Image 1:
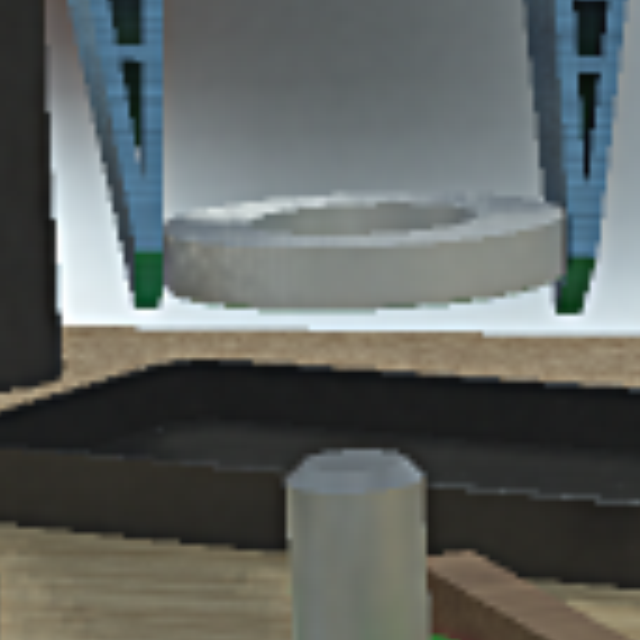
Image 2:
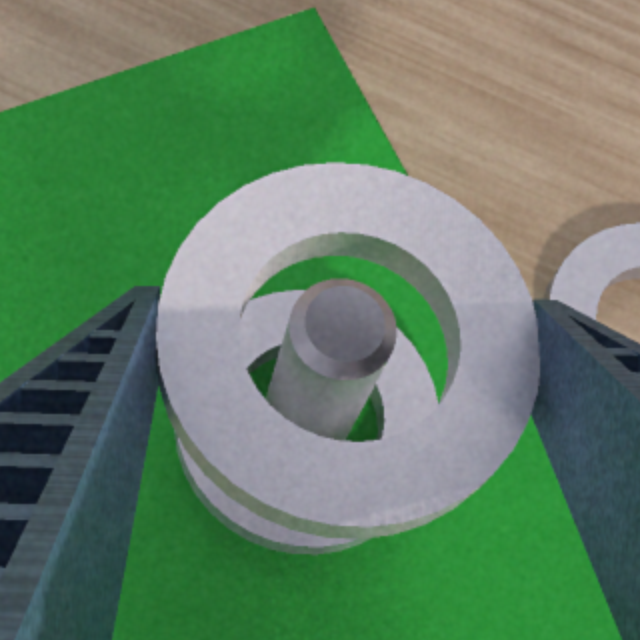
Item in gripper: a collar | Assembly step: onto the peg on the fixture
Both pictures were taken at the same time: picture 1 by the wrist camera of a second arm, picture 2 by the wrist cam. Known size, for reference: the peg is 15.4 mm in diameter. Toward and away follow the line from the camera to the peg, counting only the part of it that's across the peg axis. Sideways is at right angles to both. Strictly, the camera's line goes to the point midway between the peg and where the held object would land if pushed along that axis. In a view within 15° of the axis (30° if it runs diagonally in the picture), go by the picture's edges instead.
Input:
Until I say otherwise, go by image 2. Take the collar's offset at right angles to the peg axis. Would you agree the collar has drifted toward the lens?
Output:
Yes
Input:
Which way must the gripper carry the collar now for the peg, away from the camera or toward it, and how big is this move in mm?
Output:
Away from the camera, 11.7 mm.
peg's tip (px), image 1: (353, 460)
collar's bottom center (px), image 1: (365, 278)
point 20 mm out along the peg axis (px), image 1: (344, 281)
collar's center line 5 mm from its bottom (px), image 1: (363, 234)
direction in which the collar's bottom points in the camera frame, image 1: [0.03, 0.97, 0.23]
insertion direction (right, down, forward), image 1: [0.03, 0.97, 0.23]
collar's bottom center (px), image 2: (341, 353)
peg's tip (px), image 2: (345, 323)
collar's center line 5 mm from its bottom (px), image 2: (348, 338)
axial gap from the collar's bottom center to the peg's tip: 1.84 cm
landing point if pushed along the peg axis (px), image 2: (321, 399)
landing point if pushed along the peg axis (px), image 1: (372, 438)
